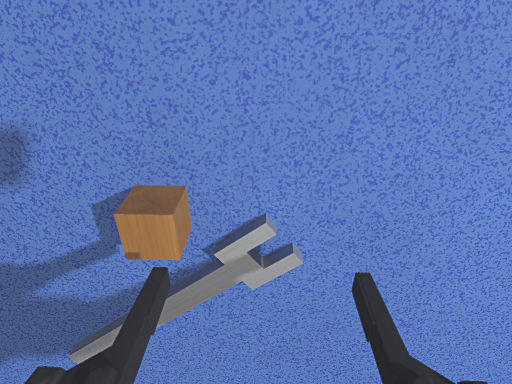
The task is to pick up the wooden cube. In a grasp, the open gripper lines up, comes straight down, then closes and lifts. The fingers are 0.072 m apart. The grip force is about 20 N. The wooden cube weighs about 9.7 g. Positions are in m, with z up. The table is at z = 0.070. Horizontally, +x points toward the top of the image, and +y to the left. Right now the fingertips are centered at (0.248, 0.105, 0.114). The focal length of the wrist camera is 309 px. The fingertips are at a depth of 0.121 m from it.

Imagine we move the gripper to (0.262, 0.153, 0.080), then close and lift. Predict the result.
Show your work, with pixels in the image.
Open fingertips: (84, 198) and (236, 202)
Their height above the table: 0.010 m
Way in: clear.
The fingers overlap it by 0.016 m from their tips.
Width at the pads: 0.024 m
Once gripped, the pads press on it head-on.
Weight: about 9.7 g
Center of mass: (157, 221), 0.011 m horizontally from the middle of where it's gripped
The pads can hold that.
Answer: It's held firmly, and lifts cleanly.

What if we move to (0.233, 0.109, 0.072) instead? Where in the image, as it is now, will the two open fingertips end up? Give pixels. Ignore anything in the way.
(187, 237) and (322, 240)

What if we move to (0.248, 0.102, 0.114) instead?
(177, 276) and (361, 281)

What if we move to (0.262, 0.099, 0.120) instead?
(176, 261) and (381, 266)

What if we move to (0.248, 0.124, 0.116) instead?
(121, 277) and (305, 283)
